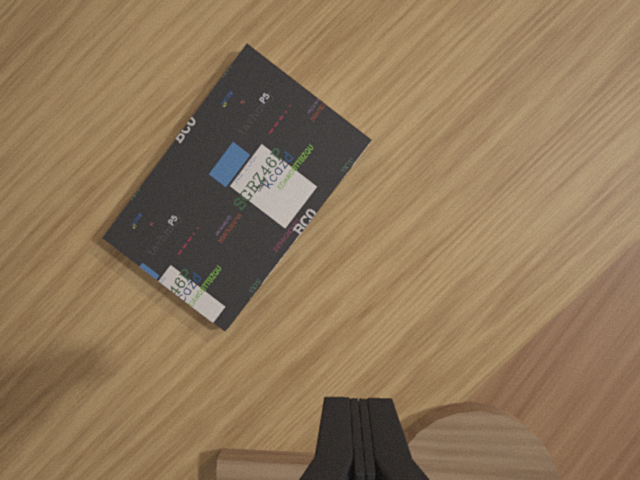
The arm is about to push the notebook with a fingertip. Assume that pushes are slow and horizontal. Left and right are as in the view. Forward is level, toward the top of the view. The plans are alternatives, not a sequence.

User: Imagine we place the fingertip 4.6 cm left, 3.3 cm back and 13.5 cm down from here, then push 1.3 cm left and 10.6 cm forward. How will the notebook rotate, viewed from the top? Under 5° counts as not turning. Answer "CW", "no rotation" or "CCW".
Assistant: CW

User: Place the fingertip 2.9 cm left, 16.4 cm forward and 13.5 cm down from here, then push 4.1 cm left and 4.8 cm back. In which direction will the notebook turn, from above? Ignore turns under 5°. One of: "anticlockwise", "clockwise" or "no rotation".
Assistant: anticlockwise

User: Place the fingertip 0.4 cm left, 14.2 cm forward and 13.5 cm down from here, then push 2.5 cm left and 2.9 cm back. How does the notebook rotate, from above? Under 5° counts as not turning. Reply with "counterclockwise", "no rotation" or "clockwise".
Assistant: no rotation

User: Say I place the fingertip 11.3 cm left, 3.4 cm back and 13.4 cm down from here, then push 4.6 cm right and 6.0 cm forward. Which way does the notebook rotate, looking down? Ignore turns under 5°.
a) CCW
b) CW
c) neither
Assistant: a

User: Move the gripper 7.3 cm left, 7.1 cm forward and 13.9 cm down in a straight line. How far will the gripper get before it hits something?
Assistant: About 15.9 cm

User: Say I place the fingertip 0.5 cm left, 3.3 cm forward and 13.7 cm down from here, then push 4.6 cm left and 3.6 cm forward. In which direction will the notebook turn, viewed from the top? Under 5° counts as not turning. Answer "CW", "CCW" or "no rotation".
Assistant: no rotation

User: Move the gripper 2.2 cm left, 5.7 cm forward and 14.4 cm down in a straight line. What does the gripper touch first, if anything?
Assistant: The notebook

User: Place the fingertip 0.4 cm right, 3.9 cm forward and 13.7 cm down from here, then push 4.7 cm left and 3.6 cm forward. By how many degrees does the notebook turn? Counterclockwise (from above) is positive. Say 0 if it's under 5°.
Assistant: 11

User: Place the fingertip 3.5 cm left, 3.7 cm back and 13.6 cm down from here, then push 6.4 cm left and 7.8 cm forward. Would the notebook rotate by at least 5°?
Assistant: Yes

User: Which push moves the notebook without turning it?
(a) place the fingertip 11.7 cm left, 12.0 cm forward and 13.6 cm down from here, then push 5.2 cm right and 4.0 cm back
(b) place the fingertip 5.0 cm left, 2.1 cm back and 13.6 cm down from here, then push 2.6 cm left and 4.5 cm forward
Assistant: (a)

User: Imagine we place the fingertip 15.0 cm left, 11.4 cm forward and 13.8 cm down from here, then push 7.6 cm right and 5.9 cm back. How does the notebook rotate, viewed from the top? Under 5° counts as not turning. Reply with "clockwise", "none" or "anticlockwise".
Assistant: anticlockwise

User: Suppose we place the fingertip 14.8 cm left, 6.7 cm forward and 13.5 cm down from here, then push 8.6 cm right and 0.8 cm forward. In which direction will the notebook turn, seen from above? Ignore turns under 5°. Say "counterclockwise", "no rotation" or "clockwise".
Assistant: counterclockwise

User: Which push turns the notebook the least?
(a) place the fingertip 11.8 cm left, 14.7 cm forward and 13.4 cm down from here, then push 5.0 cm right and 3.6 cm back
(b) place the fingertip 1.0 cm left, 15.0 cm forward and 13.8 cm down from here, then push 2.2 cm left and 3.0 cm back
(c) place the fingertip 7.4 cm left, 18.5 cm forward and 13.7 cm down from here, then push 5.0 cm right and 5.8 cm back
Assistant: (b)
